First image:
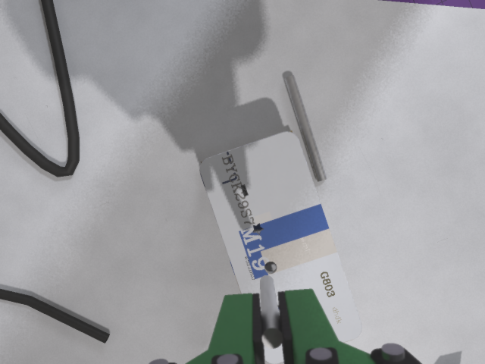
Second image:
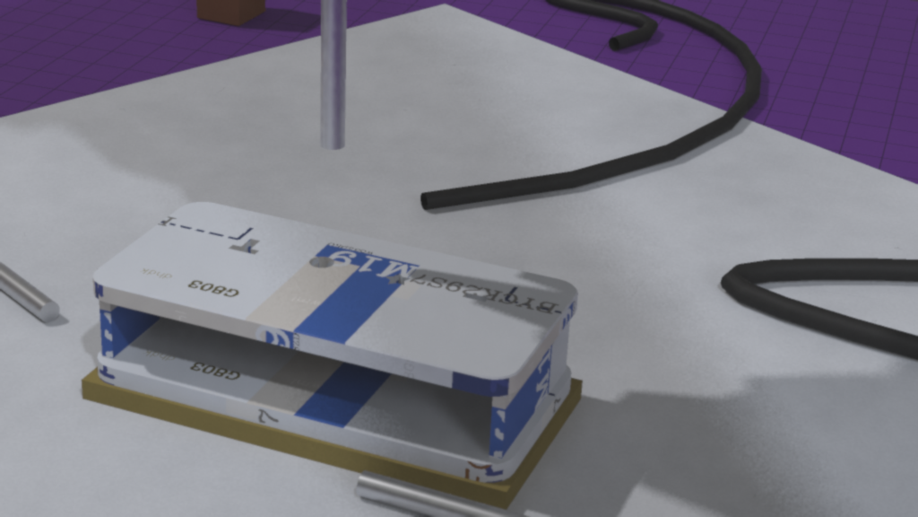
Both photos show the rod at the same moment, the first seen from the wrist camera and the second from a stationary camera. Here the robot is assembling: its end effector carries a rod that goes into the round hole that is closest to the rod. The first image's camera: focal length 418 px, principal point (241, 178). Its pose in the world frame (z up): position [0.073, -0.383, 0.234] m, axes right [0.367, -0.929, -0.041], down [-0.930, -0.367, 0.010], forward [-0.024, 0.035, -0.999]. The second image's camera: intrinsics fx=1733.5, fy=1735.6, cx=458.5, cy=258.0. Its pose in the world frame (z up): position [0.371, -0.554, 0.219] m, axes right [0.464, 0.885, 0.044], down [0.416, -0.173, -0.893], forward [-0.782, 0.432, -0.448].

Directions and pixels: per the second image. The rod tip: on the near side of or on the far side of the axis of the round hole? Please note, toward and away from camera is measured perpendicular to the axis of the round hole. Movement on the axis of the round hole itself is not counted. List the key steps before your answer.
The second image: tip at (332, 145), round hole at (321, 262)
The first image: tip at (266, 282), round hole at (270, 267)
Let g be the gap along the axis, d the offset away from the second image's camera, and s the offset to the right in the second image
s ≈ 2.2 mm
In the second image it looks 27.1 mm out along the axis: 0.89 g + 0.45 d = 27.1
In the first image it looks -2.4 mm across the axis (right is positive): -0.8 d - 0.6 s = -2.4
Solving: g = 29.8 mm, d = 1.3 mm
So: Far side
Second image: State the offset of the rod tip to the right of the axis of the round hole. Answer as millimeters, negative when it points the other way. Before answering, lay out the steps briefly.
Tip at (332, 145), round hole at (321, 262)
Gap along the axis ≈ 29.7 mm
Pushed straight in, it lands at (331, 259)
Its miss has a component of 9.4 px right
Scale that way ≈ 4.21 px/mm
Offset = 9.4 / 4.21 = 2.2 mm
So: +2.2
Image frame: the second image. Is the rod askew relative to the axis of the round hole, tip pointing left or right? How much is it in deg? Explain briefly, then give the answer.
Tip at (332, 145)
30 mm back along its center line: (333, 21)
If it were straight, that would be at (334, 20)
The difference has a component of 0.5 px left
At about 4.49 px/mm, that's 0.5 / 4.49 = 0.1 mm
Its rear end leans asin(0.1 / 30) = 0° that way
So: 0 degrees
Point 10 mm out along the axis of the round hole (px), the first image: (271, 272)
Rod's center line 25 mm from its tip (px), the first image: (268, 300)
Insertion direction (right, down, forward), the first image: [0.04, -0.01, 1.00]
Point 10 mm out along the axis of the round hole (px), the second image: (322, 224)
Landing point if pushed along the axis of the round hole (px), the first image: (265, 266)
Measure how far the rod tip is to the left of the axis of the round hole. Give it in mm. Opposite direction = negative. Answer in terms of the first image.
+2.5
